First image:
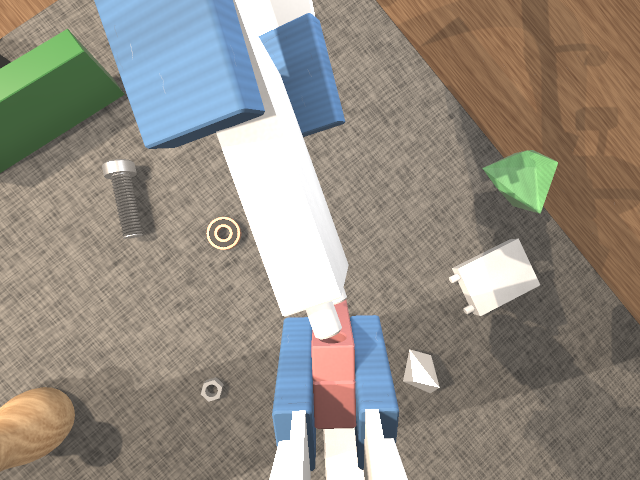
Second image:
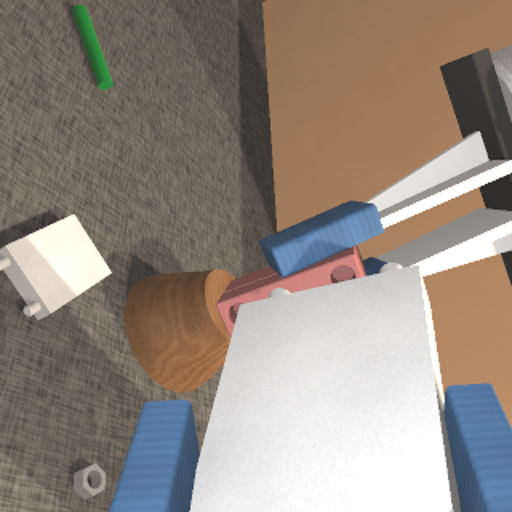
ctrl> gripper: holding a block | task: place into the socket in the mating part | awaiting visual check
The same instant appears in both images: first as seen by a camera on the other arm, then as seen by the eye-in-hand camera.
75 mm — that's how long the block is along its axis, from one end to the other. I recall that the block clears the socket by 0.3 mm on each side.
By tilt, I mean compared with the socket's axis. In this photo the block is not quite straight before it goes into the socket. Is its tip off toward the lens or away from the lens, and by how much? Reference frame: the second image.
Toward the lens, 19°
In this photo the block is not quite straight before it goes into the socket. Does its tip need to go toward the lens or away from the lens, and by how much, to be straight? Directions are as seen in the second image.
Away from the lens, 19°
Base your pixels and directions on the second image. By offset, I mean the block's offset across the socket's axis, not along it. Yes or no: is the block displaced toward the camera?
Yes
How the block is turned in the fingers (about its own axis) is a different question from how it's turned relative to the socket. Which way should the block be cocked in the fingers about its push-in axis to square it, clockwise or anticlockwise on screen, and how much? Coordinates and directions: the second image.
clockwise, 16°
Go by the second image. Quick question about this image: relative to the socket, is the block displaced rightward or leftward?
It's displaced rightward.
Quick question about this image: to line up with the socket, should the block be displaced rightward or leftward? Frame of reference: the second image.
It should be displaced leftward.
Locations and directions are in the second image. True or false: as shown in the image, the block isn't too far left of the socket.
True
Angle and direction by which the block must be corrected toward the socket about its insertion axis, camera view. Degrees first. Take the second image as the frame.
4° counterclockwise
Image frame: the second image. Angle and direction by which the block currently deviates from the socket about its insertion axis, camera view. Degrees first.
4° clockwise
